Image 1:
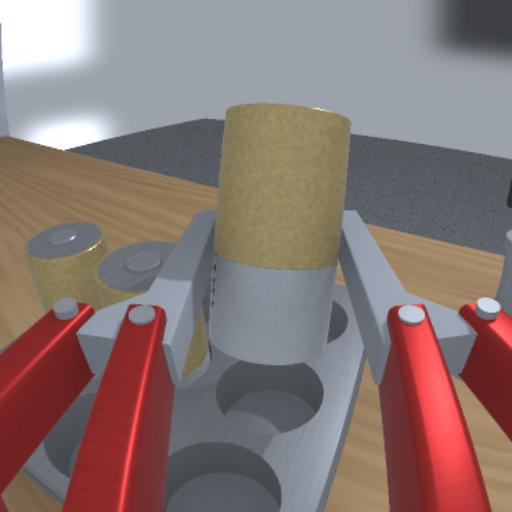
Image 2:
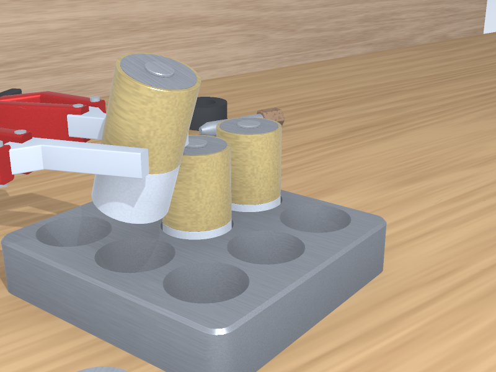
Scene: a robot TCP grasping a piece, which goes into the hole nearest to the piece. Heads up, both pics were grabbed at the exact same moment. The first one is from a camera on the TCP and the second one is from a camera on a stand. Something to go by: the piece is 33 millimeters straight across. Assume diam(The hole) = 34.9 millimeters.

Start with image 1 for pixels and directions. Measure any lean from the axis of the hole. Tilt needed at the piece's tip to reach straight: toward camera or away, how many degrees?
Away, 17.7°
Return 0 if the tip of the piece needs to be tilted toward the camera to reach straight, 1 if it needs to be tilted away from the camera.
1
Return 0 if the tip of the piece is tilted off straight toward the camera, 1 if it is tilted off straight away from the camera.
0
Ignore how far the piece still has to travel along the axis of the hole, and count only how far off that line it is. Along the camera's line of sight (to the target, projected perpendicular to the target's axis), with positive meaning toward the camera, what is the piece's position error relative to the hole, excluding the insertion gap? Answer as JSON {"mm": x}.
{"mm": 1}
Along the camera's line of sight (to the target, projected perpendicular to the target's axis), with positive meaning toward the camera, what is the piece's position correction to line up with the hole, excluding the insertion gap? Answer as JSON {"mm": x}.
{"mm": -1}
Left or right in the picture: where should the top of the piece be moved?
Left
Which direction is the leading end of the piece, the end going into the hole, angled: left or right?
left
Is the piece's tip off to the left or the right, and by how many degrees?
The left, 5.9°
